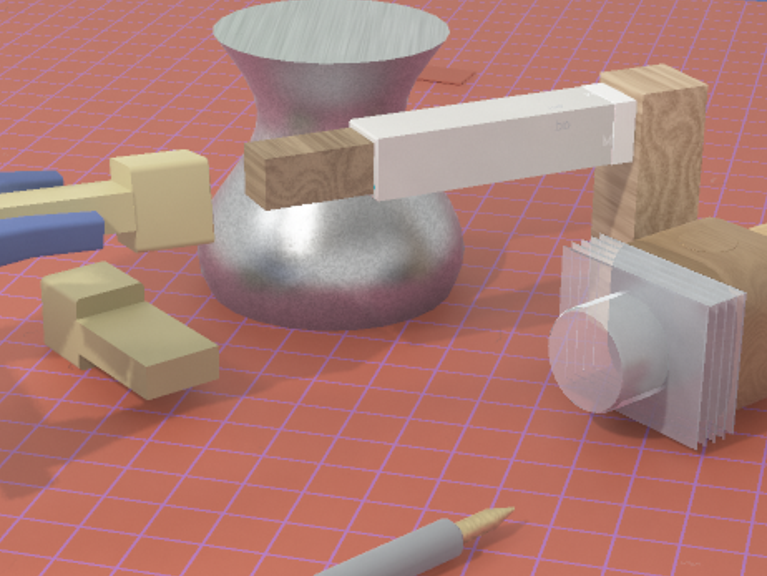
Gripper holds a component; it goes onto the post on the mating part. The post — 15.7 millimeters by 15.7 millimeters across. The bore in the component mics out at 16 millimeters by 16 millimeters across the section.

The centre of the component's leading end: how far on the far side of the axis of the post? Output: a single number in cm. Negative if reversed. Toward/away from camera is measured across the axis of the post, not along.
0.1
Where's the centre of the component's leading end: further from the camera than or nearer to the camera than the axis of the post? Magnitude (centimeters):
Further, 0.1 cm
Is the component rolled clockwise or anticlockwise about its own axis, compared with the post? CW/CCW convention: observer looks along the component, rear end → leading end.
Anticlockwise
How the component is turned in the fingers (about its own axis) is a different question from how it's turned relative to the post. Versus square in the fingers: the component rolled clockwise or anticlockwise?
Anticlockwise
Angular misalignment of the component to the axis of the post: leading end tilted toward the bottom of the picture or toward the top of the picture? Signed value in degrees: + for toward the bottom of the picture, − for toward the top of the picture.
1
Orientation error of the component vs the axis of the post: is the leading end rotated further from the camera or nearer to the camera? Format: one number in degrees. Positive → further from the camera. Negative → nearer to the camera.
-4
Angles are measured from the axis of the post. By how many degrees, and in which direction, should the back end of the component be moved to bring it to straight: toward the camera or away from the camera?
4°, toward the camera
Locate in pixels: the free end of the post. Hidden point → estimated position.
(254, 176)
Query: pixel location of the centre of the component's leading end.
(200, 195)
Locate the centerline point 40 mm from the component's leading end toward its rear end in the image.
(62, 212)
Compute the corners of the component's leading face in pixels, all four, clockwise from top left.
(184, 148), (208, 158), (215, 243), (191, 231)
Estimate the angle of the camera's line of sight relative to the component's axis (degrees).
75°
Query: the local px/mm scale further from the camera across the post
1.2
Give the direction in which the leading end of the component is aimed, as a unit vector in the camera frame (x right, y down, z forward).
[0.93, -0.14, 0.33]
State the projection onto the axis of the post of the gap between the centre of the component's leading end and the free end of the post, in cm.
1.7 cm
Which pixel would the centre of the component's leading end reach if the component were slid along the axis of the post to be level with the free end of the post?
(254, 187)
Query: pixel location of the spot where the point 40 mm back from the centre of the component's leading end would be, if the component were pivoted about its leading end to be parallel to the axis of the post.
(65, 216)
